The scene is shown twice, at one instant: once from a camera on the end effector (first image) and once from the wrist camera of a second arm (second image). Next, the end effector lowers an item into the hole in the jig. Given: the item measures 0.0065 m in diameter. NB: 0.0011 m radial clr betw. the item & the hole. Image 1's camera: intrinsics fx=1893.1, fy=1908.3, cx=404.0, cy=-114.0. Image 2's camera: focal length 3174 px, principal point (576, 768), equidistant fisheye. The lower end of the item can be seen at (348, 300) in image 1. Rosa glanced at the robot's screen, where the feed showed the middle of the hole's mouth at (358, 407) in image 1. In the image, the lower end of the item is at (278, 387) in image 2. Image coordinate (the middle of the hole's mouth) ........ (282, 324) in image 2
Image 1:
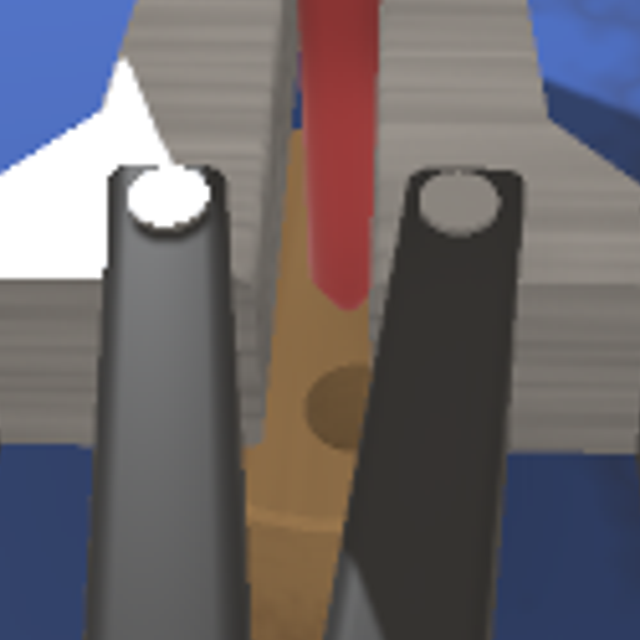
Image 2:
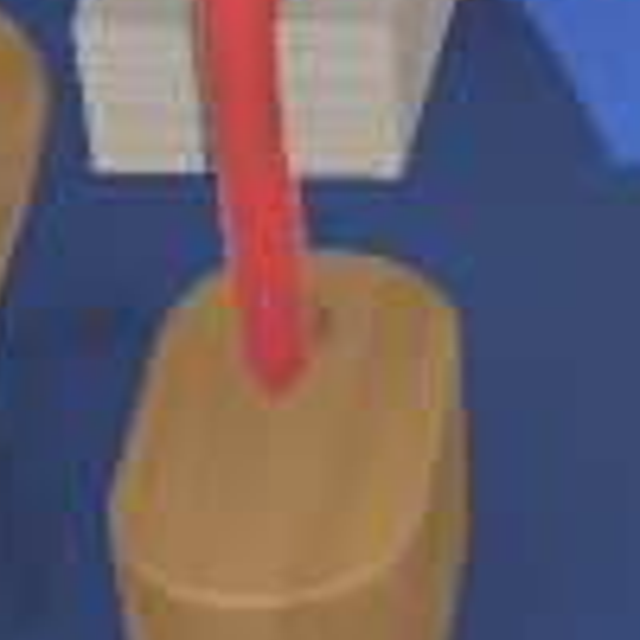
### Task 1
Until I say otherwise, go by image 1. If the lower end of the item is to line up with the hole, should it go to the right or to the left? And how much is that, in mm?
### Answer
0.7 mm right
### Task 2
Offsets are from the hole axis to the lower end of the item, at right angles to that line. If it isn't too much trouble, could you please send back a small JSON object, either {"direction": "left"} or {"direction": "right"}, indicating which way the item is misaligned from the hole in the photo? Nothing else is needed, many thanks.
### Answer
{"direction": "left"}
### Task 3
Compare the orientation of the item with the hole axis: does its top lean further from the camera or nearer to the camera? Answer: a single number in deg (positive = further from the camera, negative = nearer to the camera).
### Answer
1
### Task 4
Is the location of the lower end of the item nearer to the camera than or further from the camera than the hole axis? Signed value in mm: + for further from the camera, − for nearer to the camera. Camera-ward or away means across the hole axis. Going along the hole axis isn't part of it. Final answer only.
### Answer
9.9
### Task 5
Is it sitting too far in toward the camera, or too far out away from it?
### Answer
Too far out away from it
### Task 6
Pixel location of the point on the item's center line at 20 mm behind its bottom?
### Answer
(343, 121)
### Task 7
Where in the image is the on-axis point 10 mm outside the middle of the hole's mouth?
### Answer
(357, 322)
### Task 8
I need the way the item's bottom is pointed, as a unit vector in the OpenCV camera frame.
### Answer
[0.00, 0.82, 0.57]
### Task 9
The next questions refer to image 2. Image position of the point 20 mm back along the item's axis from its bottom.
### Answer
(260, 204)
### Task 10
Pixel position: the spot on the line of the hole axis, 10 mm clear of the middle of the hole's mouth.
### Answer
(273, 235)
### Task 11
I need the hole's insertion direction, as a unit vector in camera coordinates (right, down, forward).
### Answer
[0.02, 0.66, 0.75]
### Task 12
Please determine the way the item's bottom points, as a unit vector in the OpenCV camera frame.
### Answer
[0.01, 0.65, 0.76]
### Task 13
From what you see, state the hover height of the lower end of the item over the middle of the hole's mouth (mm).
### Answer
1.5
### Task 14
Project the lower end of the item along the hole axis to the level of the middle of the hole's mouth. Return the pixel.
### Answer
(279, 400)
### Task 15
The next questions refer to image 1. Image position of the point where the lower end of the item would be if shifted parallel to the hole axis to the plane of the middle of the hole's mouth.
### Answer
(348, 313)
